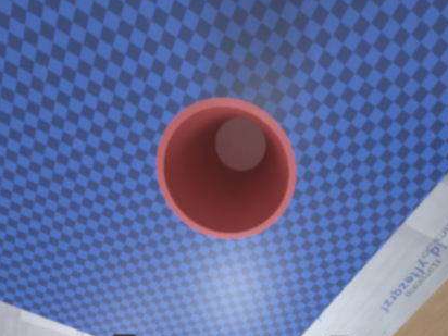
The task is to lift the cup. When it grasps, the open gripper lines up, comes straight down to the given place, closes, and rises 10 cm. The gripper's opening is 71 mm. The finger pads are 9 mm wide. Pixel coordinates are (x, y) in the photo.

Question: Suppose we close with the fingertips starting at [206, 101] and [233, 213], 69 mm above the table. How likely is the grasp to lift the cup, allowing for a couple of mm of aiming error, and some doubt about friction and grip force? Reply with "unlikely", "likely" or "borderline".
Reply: borderline
